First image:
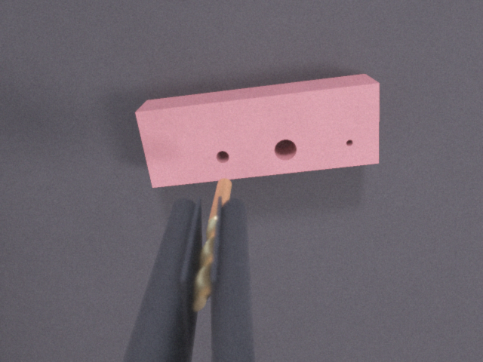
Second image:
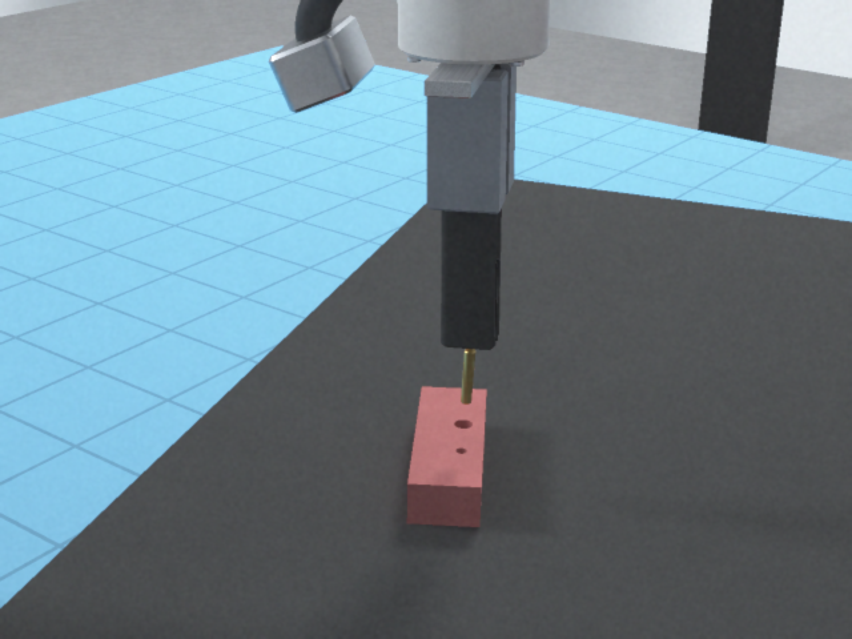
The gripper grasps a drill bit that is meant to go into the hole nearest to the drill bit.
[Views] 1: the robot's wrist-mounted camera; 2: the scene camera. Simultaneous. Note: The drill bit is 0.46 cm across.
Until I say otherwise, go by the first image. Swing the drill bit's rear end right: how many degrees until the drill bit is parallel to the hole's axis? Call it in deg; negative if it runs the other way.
2
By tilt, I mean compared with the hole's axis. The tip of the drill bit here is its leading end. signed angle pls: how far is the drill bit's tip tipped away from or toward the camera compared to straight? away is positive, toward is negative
-3°
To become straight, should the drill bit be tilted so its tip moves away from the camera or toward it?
It should be tilted so its tip moves away from the camera.
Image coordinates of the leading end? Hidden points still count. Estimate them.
(224, 183)
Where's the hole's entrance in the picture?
(222, 157)
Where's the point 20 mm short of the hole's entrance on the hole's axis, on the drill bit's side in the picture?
(219, 178)
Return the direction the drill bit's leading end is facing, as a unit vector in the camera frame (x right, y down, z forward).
[0.06, -0.44, 0.89]
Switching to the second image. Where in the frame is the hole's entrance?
(461, 450)
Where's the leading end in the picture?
(465, 402)
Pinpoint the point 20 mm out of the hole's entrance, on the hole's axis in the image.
(462, 409)
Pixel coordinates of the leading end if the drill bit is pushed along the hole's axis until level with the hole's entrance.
(464, 448)
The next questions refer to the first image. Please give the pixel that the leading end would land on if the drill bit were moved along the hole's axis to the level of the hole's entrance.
(227, 159)
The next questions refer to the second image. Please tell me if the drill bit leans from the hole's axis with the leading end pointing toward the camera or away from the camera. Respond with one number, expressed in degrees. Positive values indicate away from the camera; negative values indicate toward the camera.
3
